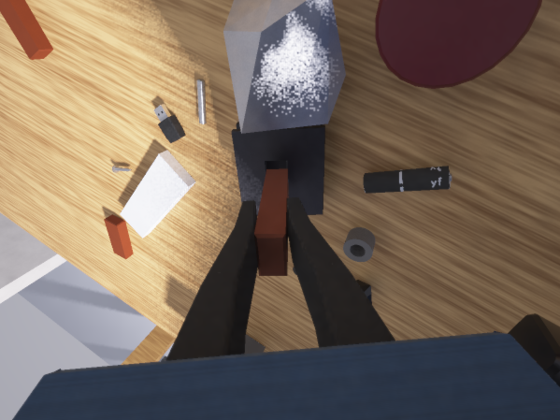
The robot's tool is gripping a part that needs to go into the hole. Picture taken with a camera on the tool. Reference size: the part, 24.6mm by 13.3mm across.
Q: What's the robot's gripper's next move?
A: Shift the part 1 mm to the left. Then guide it straight in.
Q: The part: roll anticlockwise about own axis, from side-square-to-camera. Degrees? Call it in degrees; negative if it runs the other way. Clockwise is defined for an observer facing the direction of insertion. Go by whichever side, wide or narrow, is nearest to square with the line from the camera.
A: 7.5
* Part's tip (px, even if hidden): (278, 185)
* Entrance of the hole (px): (277, 178)
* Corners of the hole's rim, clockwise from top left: (265, 162), (286, 161), (287, 193), (268, 194)
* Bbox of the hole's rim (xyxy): [265, 161, 287, 194]
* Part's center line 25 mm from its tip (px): (276, 205)
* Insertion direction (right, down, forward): [0.05, -0.50, 0.86]
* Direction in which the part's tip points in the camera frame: [0.05, -0.50, 0.86]
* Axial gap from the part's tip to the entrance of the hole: 10 mm
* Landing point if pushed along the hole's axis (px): (278, 178)
